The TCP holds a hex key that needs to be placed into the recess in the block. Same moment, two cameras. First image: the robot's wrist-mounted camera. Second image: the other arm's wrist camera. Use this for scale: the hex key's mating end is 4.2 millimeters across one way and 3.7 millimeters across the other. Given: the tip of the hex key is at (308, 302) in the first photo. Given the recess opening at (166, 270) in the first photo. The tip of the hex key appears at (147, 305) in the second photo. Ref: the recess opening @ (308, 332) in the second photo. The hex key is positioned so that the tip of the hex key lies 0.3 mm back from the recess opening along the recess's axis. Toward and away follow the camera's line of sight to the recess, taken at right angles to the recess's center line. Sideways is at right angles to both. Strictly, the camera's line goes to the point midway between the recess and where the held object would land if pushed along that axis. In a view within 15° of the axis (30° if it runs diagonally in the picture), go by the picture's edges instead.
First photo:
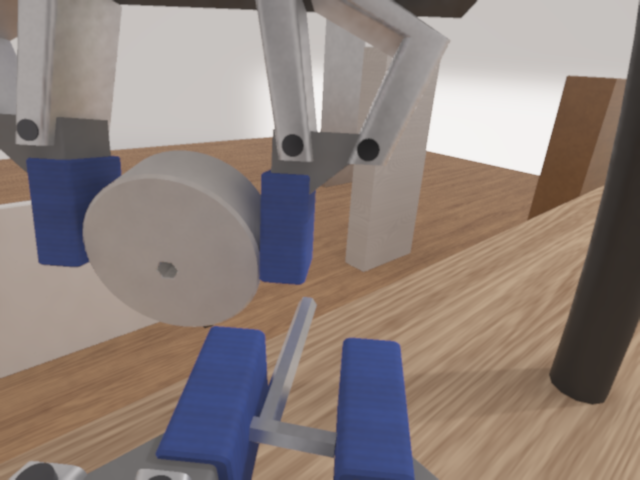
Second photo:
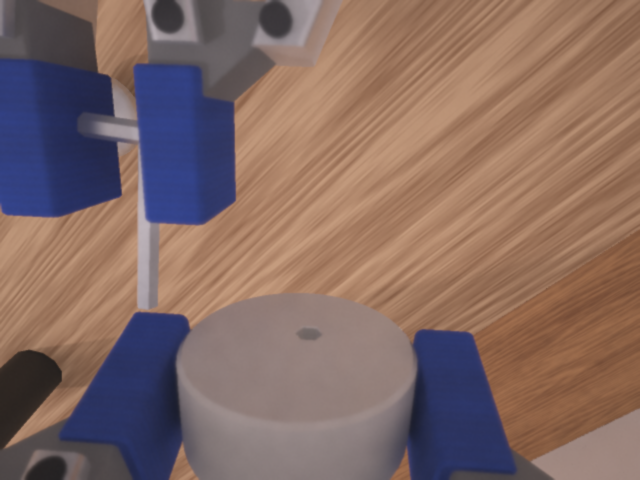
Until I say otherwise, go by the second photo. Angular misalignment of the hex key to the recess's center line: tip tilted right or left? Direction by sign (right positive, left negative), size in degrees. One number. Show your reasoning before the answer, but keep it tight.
Tip at (147, 305)
10 mm back along its center line: (148, 260)
If it were straight, that would be at (142, 259)
The difference has a component of 5.5 px right
At about 5.5 px/mm, that's 5.5 / 5.5 = 1.0 mm
Its back end leans asin(1.0 / 10) = 6° that way, so its tip points left
Answer: -6

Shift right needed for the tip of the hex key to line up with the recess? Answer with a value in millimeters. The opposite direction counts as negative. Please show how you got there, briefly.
Tip at (147, 305), recess at (308, 332)
Gap along the axis ≈ 0.3 mm
Pushed straight in, it lands at (147, 307)
Its miss has a component of 160.1 px left
Scale that way ≈ 5.3 px/mm
Offset = 160.1 / 5.3 = 30.2 mm
Answer: +30.2

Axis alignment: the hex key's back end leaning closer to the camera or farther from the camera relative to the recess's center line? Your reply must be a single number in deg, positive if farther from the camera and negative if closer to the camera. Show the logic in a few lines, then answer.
If it were straight, the hex key would be seen about 64° from end-on
It's seen about 62° from end-on
Its back end leans 64 - 62 = 2° closer to the camera, so its tip points farther from the camera
Answer: -2

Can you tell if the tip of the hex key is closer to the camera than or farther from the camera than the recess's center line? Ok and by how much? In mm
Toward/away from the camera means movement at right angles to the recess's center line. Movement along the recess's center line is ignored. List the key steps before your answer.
The second photo: tip at (147, 305), recess at (308, 332)
The first photo: tip at (308, 302), recess at (166, 270)
Let g be the gap along the axis, d the offset away from the second photo's camera, and s the offset to the right in the second photo
s ≈ -30.2 mm
In the second photo it looks 4.4 mm out along the axis: 0.86 g + 0.5 d + 0.11 s = 4.4
In the first photo it looks 30.5 mm across the axis (right is positive): 0.79 d - 0.61 s = 30.5
Solving: g = 0.1 mm, d = 15.3 mm
Answer: 15.3 mm farther

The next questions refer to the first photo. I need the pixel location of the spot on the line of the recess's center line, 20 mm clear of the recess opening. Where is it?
(124, 329)

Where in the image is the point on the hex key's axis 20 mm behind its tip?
(286, 367)

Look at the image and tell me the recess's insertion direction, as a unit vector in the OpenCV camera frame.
[0.08, -0.50, 0.86]

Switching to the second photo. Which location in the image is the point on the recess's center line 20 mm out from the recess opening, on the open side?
(312, 229)

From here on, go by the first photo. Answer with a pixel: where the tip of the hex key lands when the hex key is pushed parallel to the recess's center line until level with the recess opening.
(308, 301)

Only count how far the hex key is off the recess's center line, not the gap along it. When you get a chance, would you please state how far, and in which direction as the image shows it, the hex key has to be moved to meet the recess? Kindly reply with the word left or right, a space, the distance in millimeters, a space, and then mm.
left 33.1 mm

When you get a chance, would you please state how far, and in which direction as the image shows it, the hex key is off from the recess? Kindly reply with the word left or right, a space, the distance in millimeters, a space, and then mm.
right 33.1 mm
